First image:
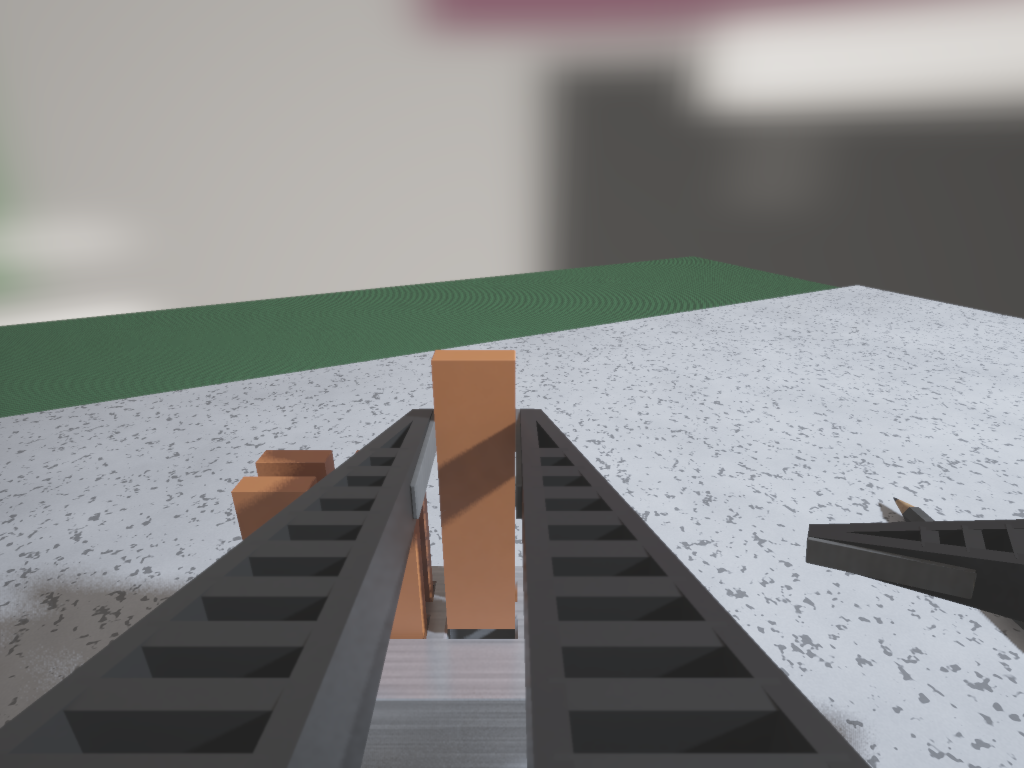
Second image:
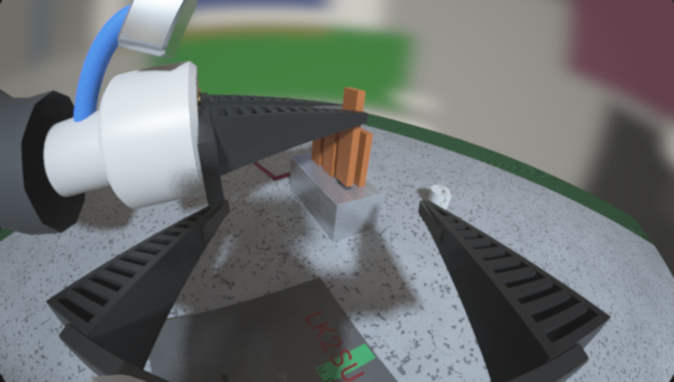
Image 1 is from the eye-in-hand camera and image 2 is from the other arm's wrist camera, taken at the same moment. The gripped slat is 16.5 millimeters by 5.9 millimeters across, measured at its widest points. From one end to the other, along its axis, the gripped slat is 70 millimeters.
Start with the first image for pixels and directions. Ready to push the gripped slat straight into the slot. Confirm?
Yes. It's lined up and straight, so guide it straight in.
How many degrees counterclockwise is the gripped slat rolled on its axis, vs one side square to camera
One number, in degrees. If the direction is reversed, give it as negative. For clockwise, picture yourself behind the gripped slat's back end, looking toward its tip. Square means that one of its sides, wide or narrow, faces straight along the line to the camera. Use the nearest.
-4
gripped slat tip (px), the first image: [481, 620]
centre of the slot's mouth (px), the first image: [481, 626]
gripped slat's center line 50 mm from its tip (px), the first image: [476, 444]
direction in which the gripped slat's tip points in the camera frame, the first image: [0.00, 0.92, 0.38]
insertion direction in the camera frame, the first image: [0.00, 0.92, 0.38]
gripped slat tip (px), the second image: [344, 181]
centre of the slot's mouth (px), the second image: [343, 183]
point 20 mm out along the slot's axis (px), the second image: [346, 160]
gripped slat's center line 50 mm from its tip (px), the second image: [351, 118]
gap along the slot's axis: 2.2 mm
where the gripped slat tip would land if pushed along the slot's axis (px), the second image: [343, 183]
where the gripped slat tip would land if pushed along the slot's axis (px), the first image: [482, 626]
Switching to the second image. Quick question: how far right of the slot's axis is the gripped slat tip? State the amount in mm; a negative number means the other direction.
0.0
